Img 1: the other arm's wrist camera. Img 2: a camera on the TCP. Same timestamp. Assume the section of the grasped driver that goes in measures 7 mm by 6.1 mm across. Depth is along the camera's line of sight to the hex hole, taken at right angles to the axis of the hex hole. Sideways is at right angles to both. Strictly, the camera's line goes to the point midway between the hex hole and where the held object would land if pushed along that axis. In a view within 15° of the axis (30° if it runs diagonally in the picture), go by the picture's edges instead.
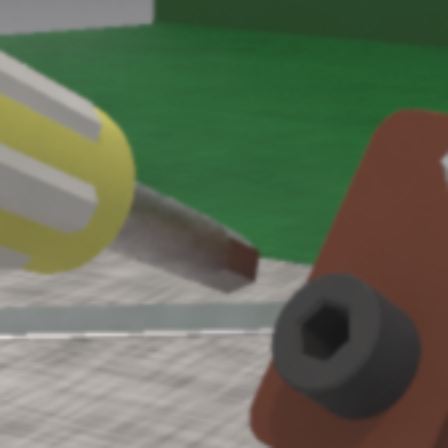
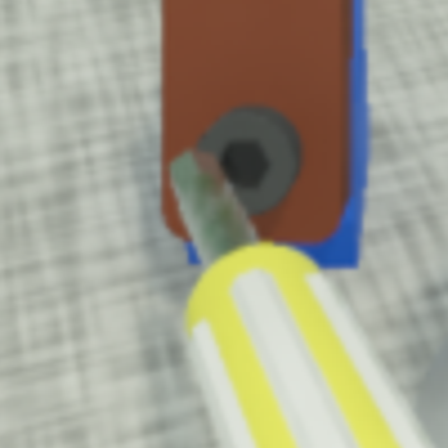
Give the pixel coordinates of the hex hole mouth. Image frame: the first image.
(322, 330)
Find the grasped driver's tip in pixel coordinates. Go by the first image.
(234, 264)
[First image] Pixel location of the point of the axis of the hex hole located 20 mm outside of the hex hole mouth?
(220, 259)
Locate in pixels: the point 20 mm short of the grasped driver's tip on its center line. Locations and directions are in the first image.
(161, 232)
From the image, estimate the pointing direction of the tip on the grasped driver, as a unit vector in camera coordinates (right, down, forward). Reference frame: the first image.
[0.44, 0.22, 0.87]
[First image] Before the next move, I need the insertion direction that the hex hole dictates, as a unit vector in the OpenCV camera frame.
[0.64, 0.45, 0.63]
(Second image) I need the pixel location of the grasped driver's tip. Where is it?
(193, 171)
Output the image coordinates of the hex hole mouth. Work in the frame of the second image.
(243, 165)
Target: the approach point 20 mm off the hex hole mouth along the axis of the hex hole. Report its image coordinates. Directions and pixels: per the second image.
(219, 195)
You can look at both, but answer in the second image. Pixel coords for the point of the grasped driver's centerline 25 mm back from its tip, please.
(228, 246)
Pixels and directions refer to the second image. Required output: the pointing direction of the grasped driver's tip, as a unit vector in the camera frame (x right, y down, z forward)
[-0.31, -0.23, 0.92]
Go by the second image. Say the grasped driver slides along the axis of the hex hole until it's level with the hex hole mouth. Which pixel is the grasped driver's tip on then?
(210, 153)
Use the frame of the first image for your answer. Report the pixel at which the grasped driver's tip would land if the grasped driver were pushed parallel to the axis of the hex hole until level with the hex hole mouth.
(298, 308)
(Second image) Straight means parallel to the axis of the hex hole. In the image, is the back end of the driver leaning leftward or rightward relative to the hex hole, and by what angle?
Rightward, 20°
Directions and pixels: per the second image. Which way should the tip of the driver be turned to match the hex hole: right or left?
Right
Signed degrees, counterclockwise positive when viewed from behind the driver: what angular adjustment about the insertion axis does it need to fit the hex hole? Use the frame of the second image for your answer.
+19
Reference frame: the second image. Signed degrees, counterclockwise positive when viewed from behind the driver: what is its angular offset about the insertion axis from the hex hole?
-19
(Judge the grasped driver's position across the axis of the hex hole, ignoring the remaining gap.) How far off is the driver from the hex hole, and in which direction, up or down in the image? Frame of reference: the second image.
1.7 mm up
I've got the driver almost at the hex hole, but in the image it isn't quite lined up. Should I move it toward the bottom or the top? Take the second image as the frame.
bottom
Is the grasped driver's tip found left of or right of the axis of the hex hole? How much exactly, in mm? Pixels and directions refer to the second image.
4.7 mm left
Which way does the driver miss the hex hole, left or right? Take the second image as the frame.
left
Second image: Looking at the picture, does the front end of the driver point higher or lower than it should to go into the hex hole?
higher
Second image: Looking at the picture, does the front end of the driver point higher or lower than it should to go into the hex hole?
higher
